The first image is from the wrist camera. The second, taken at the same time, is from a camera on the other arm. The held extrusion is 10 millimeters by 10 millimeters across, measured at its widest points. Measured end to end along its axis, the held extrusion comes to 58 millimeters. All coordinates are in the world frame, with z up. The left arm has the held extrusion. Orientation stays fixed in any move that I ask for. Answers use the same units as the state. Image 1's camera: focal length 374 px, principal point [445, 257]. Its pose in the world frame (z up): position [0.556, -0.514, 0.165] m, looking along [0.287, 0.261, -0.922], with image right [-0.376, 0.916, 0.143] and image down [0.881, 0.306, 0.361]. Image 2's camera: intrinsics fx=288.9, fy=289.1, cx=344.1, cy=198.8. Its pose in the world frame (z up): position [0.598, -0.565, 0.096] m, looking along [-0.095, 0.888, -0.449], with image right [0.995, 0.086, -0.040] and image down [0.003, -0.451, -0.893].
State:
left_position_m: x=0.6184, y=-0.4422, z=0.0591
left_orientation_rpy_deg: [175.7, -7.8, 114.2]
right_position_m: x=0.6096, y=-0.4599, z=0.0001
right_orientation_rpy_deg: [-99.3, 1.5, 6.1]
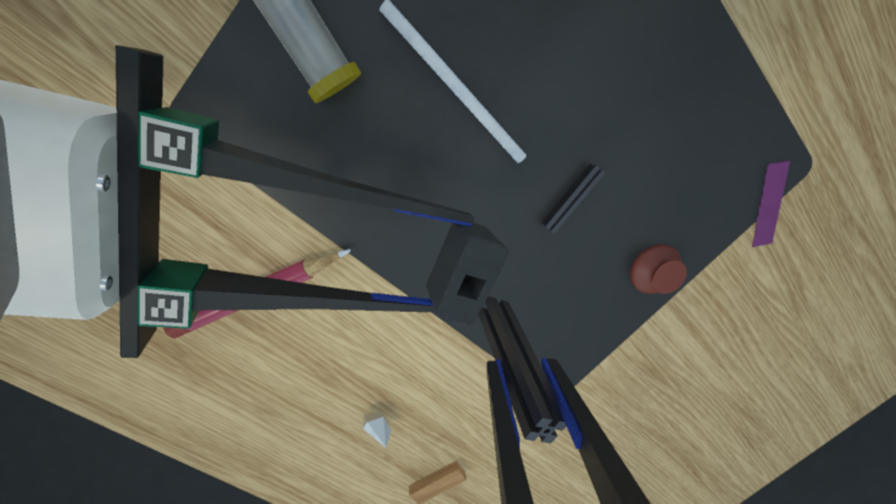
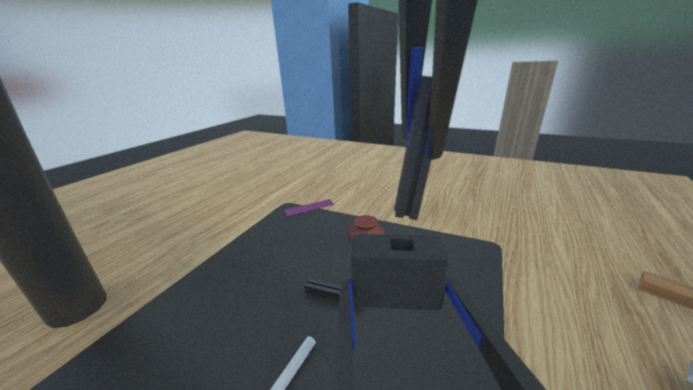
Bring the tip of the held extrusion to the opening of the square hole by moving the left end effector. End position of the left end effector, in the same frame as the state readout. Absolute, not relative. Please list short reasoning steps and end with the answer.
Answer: Now at x=0.6184, y=-0.4422, z=0.0591
Move by x=-0.0017, y=-0.0087, z=-0.0109
x: 0.6184 - 0.0017 = 0.6167
y: -0.4422 - 0.0087 = -0.4509
z: 0.0591 - 0.0109 = 0.0482
Answer: x=0.6167, y=-0.4509, z=0.0482
